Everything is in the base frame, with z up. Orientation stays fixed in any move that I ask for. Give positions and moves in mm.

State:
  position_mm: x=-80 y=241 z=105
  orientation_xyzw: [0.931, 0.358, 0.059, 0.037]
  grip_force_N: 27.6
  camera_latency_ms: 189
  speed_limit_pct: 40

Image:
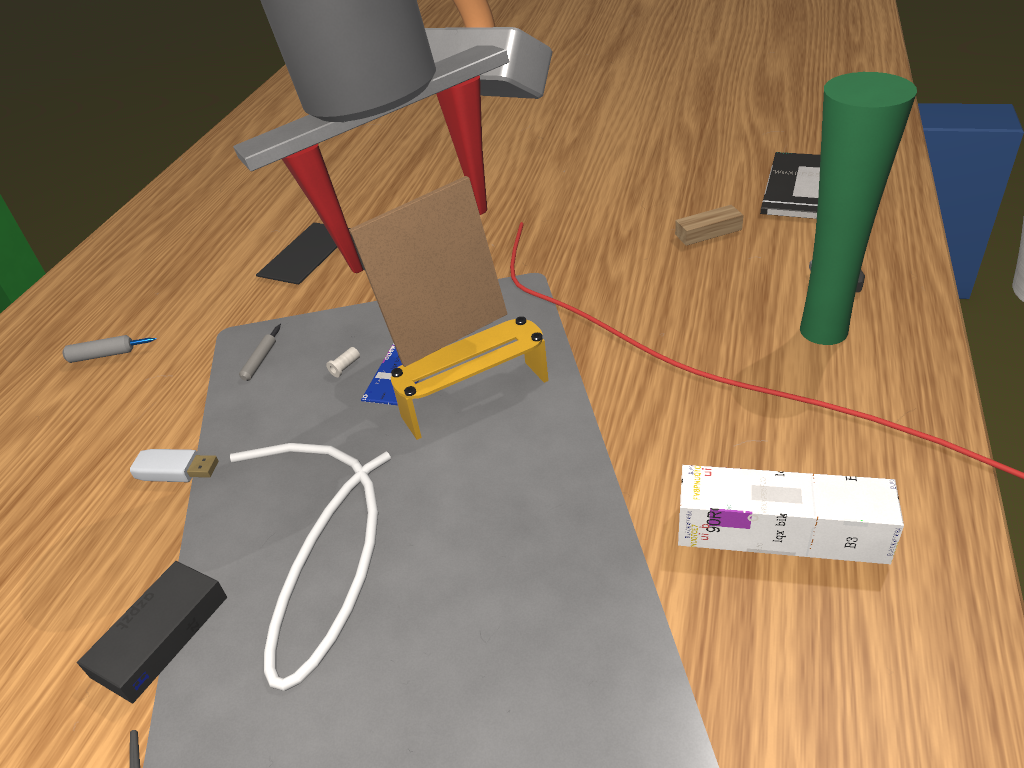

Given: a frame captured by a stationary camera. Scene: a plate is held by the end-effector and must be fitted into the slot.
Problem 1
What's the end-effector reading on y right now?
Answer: 241
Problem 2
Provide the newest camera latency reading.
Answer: 189 ms
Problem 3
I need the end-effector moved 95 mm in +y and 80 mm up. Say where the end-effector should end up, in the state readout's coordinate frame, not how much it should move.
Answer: x=-80 y=336 z=185
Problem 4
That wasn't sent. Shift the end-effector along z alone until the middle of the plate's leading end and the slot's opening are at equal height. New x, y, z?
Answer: x=-80 y=241 z=89
